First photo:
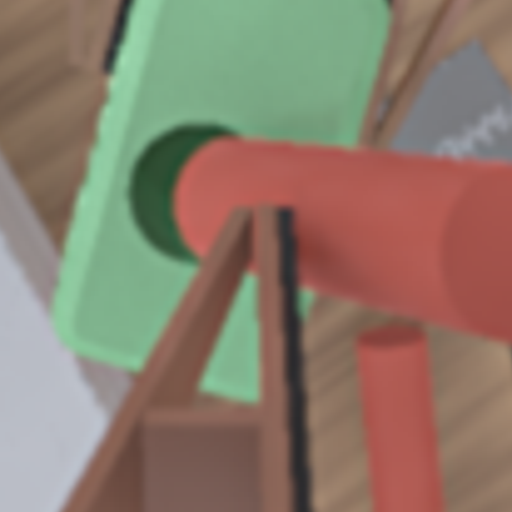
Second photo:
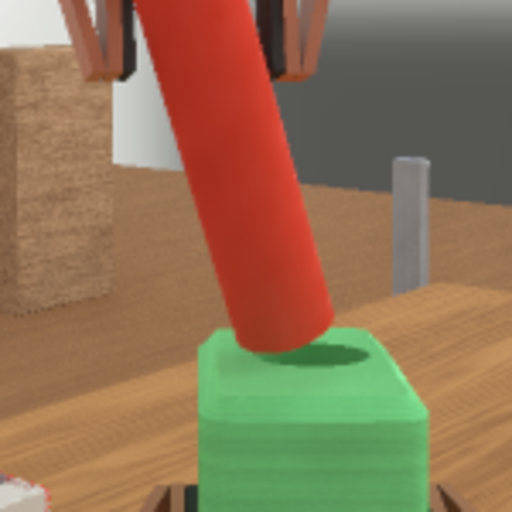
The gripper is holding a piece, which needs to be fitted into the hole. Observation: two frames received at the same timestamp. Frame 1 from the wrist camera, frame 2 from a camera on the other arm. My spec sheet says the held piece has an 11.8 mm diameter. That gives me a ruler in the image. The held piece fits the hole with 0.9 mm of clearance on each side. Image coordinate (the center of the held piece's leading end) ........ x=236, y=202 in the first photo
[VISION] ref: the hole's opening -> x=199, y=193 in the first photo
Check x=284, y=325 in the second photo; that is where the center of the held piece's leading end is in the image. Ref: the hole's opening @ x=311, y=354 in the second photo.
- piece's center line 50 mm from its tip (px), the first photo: x=482, y=247
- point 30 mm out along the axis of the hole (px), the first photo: x=196, y=307
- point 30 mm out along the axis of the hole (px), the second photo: x=311, y=97
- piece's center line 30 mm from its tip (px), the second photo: x=216, y=89
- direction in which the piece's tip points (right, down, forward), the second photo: [0.27, 0.91, 0.32]
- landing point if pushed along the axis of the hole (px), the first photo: x=236, y=190

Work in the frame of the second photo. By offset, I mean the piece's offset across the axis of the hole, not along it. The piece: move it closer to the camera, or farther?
Farther
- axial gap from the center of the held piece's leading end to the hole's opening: 3.6 mm

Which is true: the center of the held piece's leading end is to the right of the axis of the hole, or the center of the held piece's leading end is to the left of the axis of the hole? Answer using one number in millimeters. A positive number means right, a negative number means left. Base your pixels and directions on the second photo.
-3.1

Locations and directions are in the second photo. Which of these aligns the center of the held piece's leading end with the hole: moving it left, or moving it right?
right
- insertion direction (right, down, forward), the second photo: [0.00, 1.00, 0.02]

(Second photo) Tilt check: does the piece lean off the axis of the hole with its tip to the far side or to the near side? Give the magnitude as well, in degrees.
far side, 19.3 degrees

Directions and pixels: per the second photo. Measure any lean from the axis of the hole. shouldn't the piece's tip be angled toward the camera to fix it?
yes
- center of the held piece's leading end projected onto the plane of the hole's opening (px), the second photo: x=284, y=356

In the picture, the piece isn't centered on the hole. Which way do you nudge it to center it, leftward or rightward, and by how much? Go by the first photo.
Leftward, 3.4 mm

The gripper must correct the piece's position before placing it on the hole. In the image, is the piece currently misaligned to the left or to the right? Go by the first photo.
To the right

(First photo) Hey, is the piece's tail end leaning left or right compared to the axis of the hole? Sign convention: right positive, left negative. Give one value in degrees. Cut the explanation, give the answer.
19.7

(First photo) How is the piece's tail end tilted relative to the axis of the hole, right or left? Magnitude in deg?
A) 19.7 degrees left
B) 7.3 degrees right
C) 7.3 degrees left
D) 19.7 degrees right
D
